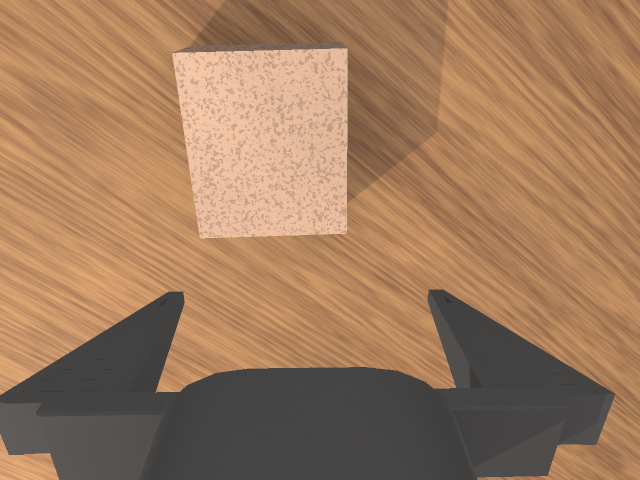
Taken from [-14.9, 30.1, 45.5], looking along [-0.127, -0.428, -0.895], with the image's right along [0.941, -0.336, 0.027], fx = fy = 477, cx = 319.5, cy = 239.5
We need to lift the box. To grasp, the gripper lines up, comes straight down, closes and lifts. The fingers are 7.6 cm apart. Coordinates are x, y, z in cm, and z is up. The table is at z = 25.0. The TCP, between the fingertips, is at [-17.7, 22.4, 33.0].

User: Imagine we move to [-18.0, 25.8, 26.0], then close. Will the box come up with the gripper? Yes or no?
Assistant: Yes

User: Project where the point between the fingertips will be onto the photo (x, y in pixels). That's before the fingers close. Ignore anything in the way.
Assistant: [270, 139]
